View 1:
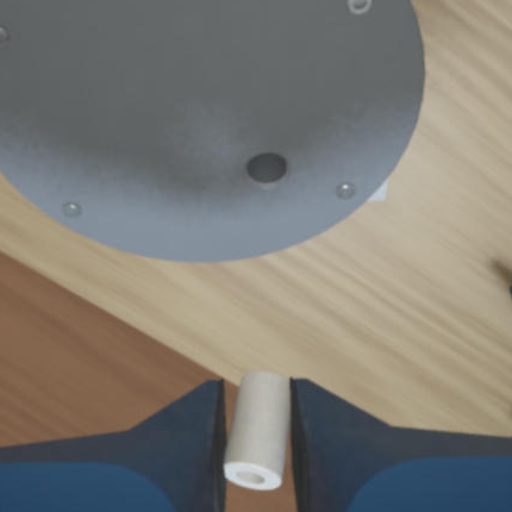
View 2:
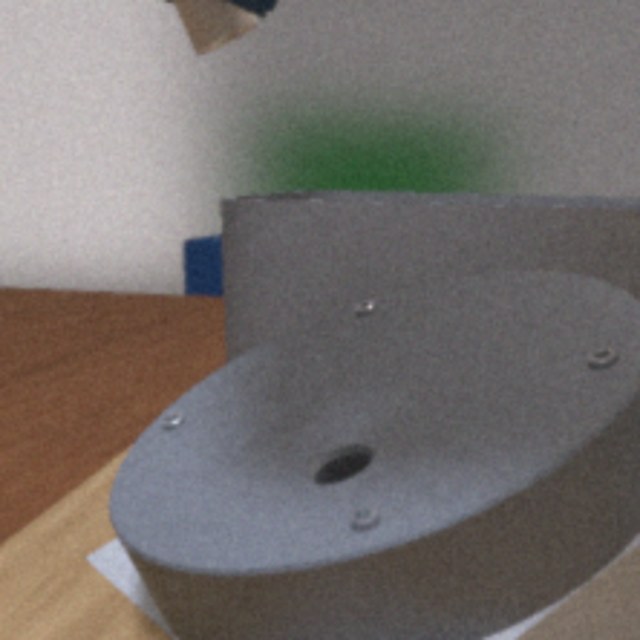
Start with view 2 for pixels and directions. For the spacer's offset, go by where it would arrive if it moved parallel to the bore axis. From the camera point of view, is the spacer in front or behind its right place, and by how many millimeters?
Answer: Behind, 5 mm
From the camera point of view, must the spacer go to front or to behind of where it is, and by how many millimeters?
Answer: To front, 5 mm
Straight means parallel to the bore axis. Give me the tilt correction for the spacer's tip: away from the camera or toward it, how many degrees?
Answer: Away from the camera, 12°
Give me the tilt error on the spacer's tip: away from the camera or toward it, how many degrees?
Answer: Toward the camera, 12°
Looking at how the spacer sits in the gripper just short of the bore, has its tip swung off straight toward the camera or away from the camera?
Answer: Its tip has swung 12° toward the camera.
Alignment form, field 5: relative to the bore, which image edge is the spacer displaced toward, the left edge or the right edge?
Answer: Right edge
